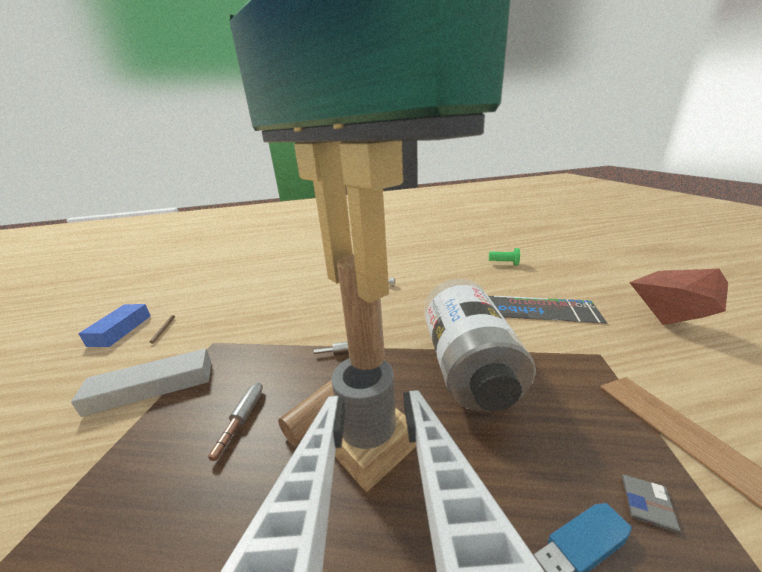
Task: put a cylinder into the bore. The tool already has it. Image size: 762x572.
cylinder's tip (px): (367, 357)
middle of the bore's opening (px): (362, 374)
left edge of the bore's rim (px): (342, 377)
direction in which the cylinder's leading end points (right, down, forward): [0.06, 0.89, 0.45]
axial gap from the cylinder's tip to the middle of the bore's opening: 1 mm
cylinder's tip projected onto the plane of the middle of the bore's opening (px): (367, 359)
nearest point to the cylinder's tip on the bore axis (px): (362, 372)
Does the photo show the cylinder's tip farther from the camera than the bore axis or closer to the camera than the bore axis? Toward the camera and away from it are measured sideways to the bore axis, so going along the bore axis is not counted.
farther
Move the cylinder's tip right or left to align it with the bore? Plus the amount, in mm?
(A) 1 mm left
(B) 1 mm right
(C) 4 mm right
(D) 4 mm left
D
